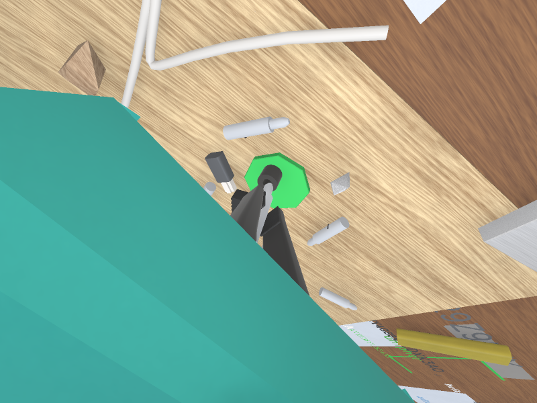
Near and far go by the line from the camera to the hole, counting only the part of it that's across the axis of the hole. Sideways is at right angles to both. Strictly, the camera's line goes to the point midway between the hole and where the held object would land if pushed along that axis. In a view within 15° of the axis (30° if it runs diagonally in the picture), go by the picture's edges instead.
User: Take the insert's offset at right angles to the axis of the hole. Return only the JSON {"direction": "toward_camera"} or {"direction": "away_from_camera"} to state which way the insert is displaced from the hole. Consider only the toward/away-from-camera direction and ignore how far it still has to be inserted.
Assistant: {"direction": "toward_camera"}

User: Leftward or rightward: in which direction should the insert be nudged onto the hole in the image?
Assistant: Leftward

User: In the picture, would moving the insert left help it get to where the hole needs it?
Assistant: Yes
